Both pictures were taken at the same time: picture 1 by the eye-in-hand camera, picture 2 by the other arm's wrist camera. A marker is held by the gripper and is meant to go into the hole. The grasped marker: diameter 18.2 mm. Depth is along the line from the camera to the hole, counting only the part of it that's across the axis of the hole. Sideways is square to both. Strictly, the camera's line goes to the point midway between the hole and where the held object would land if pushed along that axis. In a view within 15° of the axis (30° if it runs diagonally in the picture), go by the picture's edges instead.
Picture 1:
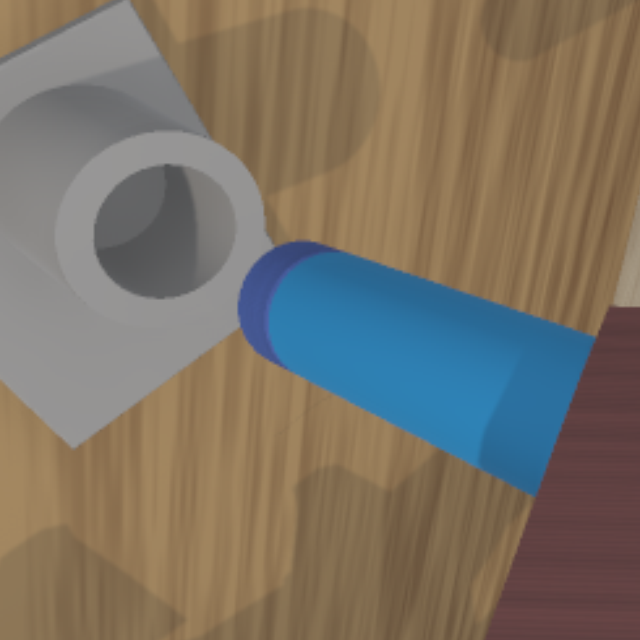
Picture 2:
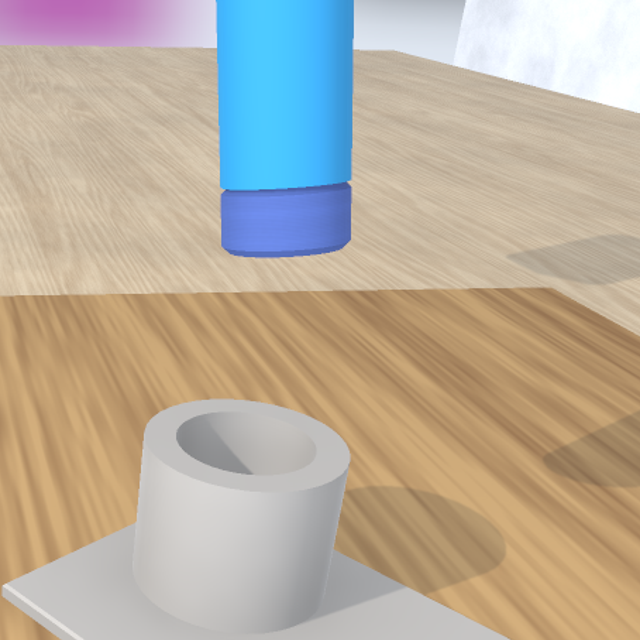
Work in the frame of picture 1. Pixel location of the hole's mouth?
(168, 233)
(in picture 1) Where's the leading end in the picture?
(298, 303)
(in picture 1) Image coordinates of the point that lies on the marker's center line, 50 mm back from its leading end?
(530, 401)
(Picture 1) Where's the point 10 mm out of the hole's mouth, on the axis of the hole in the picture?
(203, 256)
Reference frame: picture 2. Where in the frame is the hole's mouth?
(245, 441)
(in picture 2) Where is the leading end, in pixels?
(285, 249)
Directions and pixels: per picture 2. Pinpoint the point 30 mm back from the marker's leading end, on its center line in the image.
(284, 30)
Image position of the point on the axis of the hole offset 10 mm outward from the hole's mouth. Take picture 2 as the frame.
(253, 383)
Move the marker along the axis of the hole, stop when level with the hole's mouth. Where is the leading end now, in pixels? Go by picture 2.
(257, 438)
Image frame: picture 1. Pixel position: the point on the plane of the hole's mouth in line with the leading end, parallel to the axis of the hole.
(183, 228)
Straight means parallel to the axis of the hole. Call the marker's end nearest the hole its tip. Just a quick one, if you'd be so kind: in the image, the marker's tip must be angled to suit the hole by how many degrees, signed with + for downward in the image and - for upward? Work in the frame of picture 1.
-6°
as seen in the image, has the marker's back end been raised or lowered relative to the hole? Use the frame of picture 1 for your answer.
it's been raised.
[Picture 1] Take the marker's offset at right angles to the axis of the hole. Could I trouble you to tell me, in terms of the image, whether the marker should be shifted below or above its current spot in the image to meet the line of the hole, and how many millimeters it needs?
Below, 2.0 mm
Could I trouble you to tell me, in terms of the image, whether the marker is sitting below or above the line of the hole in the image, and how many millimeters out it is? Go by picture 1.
Above, 2.0 mm
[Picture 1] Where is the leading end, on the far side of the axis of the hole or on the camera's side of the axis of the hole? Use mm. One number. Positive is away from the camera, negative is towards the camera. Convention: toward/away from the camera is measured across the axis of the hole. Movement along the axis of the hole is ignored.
1.4
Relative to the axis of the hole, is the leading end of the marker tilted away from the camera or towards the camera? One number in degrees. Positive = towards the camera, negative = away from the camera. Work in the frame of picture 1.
-10
